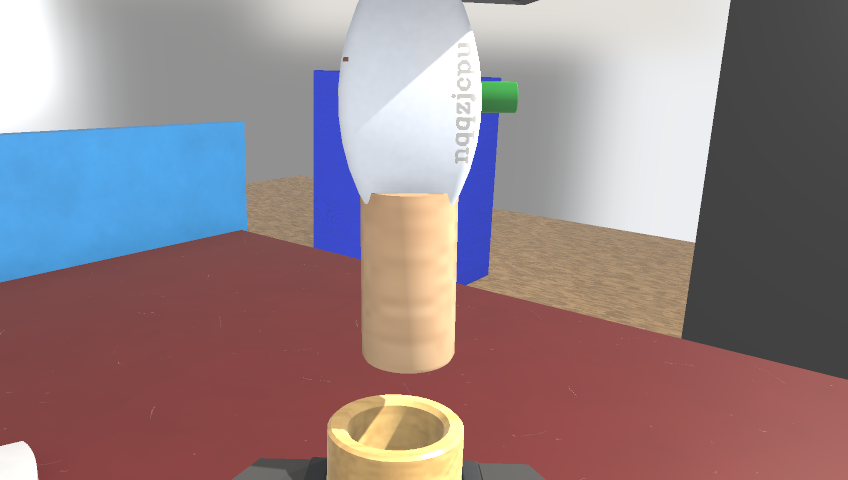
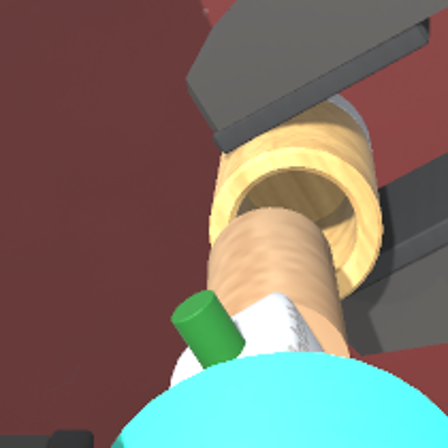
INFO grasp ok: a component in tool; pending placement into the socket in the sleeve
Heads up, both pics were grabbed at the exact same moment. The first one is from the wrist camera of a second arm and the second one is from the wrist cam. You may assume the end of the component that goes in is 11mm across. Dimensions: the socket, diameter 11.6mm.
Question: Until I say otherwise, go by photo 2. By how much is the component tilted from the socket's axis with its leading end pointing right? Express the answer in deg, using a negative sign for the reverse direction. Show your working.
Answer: Leading end at (270, 264)
30 mm back along its center line: (281, 440)
If it were straight, that would be at (260, 438)
The difference has a component of 21.2 px right
At about 14.8 px/mm, that's 21.2 / 14.8 = 1.4 mm
Its back end leans asin(1.4 / 30) = 3° that way, so its leading end points left
Final answer: -3
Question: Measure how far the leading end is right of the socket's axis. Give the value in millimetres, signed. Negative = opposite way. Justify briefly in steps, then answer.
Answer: Leading end at (270, 264), socket at (296, 232)
Gap along the axis ≈ 8.0 mm
Pushed straight in, it lands at (272, 231)
Its miss has a component of 23.3 px left
Scale that way ≈ 10.69 px/mm
Offset = 23.3 / 10.69 = 2.2 mm
Final answer: -2.2
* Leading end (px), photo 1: (408, 354)
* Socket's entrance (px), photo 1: (396, 422)
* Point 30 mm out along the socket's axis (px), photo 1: (404, 171)
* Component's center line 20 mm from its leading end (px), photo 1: (409, 188)
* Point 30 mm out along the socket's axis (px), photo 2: (293, 383)
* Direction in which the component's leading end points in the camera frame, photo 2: [-0.06, -0.17, 0.98]
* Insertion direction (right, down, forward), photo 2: [-0.02, -0.17, 0.99]
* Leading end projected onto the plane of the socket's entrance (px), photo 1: (406, 415)
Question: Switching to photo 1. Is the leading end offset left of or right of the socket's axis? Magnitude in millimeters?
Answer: 1.2 mm right
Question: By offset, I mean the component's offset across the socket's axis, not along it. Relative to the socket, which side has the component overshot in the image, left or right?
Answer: Right
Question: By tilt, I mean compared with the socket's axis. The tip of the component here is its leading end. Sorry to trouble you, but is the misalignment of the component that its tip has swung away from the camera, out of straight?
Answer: Yes
